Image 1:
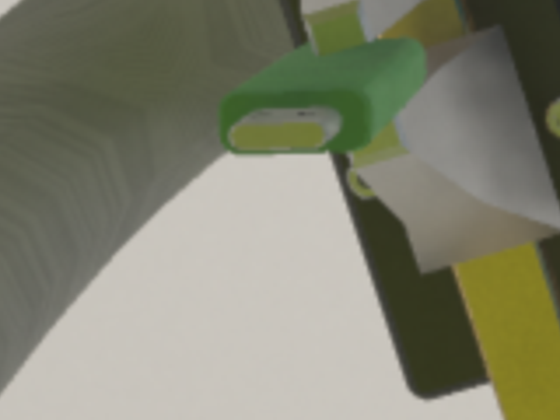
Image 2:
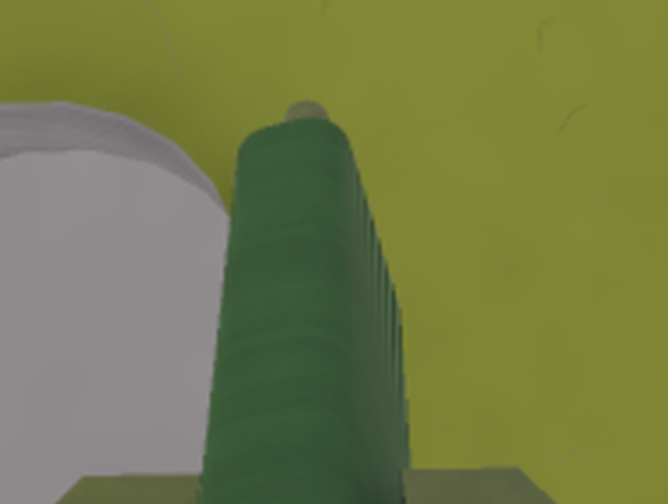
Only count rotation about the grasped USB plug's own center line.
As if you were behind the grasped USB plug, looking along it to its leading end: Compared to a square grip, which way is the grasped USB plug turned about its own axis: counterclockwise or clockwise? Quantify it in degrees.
15° counterclockwise
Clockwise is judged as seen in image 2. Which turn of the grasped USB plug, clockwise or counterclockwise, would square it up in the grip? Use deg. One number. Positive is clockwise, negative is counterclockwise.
15
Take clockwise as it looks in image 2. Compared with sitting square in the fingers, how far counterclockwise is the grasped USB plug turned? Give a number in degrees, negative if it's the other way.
15
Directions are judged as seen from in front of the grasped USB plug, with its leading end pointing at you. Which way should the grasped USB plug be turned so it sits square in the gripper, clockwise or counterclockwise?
counterclockwise
